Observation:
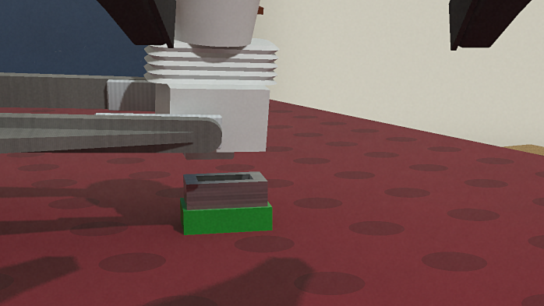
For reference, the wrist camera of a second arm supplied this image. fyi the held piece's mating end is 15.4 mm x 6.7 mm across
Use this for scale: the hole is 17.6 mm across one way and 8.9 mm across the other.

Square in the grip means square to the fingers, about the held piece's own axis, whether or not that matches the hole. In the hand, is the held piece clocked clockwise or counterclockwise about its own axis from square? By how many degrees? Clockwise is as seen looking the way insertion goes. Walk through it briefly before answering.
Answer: Across its leading end, its midline runs from (184, 156) to (230, 155)
Square in the fingers, that would run from (184, 155) to (230, 157)
So it's rolled about 11° counterclockwise
Answer: 11 degrees counterclockwise
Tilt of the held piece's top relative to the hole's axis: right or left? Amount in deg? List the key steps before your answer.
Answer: Leading end at (207, 156)
30 mm back along its center line: (211, 62)
If it were straight, that would be at (205, 60)
The difference has a component of 6.5 px right
At about 3.29 px/mm, that's 6.5 / 3.29 = 2.0 mm
Its top leans asin(2.0 / 30) = 4° that way, so its leading end points left
Answer: 4 degrees right
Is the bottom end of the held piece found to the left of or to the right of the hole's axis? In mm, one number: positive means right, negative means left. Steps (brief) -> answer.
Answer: Leading end at (207, 156), hole at (224, 177)
Gap along the axis ≈ 7.1 mm
Pushed straight in, it lands at (208, 178)
Its miss has a component of 16.2 px left
Scale that way ≈ 3.15 px/mm
Offset = 16.2 / 3.15 = 5.1 mm
Answer: -5.1
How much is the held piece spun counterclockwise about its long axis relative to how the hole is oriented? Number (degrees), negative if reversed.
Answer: 7
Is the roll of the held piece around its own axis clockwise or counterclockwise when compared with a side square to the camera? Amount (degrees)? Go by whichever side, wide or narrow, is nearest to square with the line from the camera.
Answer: 13 degrees counterclockwise
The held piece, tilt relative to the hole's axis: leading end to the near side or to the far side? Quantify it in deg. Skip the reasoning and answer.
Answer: 8 degrees to the far side
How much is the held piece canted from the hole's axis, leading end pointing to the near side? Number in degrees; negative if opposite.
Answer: -8
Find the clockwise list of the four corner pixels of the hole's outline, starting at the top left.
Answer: (195, 176), (249, 174), (253, 179), (197, 181)
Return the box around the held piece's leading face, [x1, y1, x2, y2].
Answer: [182, 152, 232, 159]
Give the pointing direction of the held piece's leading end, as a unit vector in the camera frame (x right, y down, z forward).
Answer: [-0.09, 0.94, 0.33]
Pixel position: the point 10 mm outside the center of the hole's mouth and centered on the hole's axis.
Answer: (223, 146)
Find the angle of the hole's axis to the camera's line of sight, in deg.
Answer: 79
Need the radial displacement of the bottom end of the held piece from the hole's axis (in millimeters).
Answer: 5.2
